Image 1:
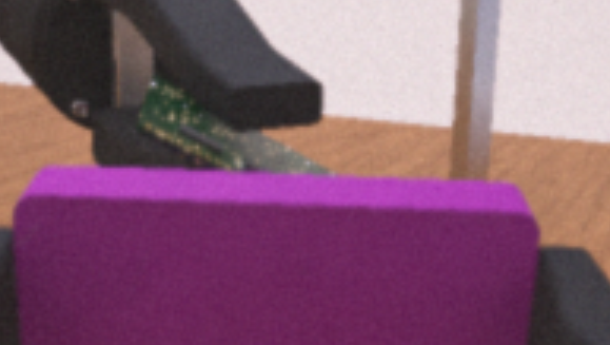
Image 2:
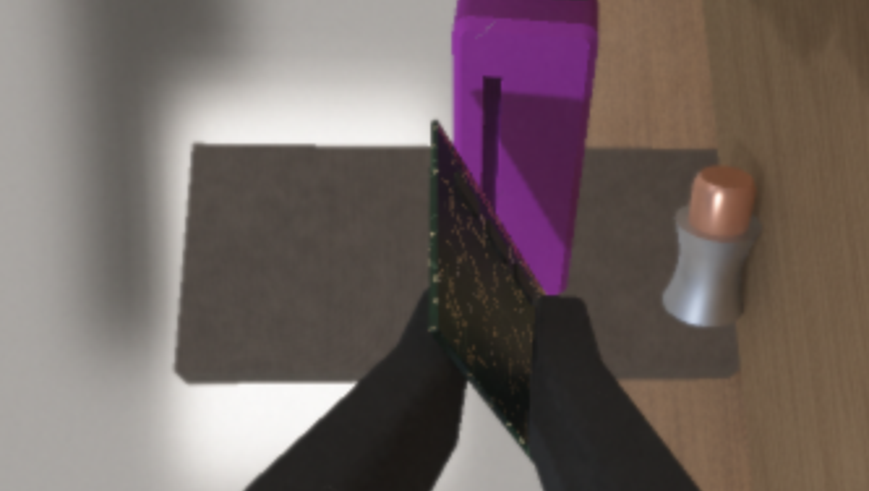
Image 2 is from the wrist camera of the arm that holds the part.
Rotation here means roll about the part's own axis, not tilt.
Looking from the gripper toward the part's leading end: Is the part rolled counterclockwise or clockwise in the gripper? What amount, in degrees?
28° counterclockwise
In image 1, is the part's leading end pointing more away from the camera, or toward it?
toward
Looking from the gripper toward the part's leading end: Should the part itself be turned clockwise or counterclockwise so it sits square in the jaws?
clockwise
